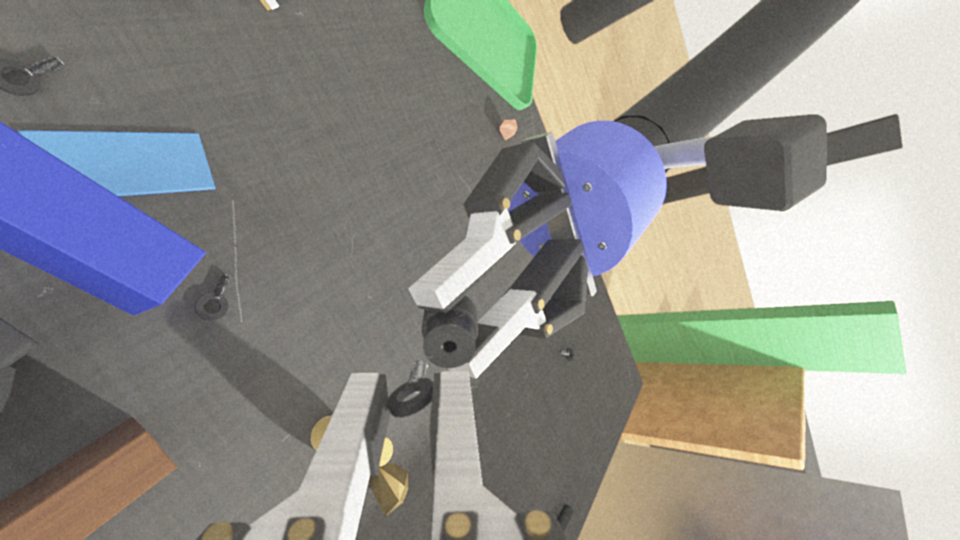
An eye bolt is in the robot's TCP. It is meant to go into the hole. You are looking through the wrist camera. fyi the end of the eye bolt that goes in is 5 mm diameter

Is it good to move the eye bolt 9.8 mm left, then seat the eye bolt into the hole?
Not yet. That move goes the wrong way. Swing the eye bolt's tail end 4° right and 7° away from the camera, pivoting on its tip. Shift the eye bolt 9.8 mm right. Then push it straight in.
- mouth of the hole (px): [449, 347]
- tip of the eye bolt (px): [420, 364]
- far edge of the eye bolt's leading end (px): [420, 370]
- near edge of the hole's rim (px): [449, 341]
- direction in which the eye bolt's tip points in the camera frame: [0.01, -0.29, 0.96]
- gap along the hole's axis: 11.7 mm
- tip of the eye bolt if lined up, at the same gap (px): [448, 366]
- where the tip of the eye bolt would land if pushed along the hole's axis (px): [423, 345]
